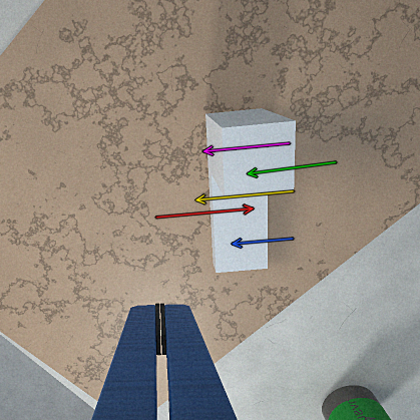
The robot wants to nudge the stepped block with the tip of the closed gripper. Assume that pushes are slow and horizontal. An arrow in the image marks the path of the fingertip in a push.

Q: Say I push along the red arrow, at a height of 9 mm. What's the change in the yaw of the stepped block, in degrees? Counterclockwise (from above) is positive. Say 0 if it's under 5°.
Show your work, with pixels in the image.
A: The push goes from (156, 217) to (252, 208).
In the image, it goes mostly right.
The center of mass is at (242, 173). Projected to the push's height, it's at (237, 167).
The push's line passes below the center of mass.
Pushing right, below the center of mass, turns it counterclockwise.
Answer: 34
